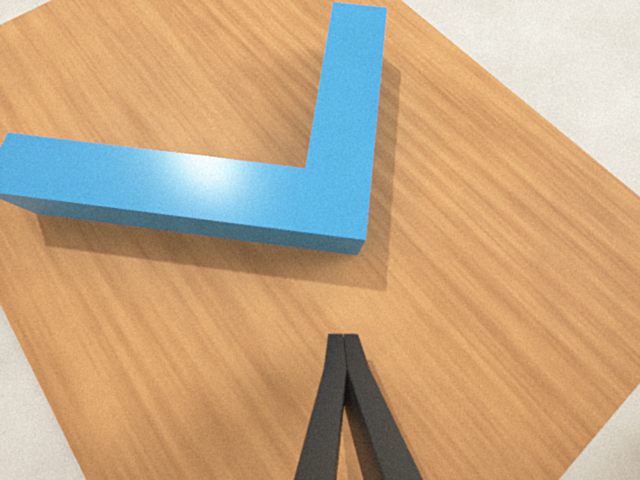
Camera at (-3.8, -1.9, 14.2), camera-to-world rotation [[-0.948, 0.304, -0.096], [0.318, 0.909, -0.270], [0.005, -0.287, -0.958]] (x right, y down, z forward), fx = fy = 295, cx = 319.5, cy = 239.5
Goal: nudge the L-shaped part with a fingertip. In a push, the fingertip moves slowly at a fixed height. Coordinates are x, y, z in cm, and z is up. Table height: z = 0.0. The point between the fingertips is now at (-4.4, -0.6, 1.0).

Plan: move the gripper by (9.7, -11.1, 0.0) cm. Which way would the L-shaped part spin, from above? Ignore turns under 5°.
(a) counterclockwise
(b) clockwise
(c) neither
b

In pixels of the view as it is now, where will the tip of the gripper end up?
(78, 191)

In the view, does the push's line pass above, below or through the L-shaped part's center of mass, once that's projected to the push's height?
Below it

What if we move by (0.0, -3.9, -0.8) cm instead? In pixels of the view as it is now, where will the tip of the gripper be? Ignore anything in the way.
(313, 269)

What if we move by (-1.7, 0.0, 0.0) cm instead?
(378, 340)

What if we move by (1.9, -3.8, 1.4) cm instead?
(268, 275)
